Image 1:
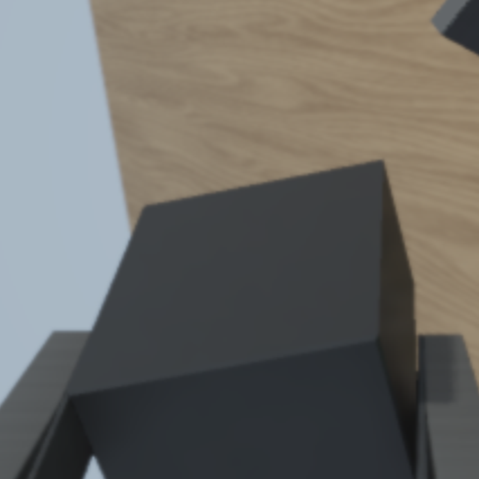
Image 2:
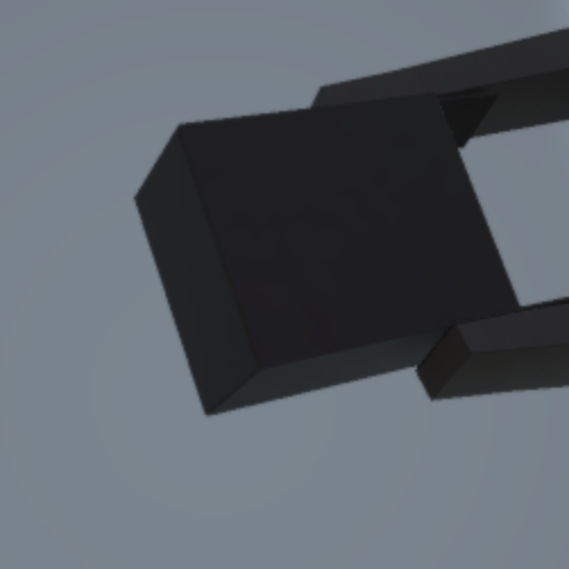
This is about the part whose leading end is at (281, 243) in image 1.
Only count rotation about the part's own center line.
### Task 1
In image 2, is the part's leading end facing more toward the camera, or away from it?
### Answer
toward

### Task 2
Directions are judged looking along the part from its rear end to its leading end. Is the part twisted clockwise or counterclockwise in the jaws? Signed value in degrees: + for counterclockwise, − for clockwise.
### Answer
13
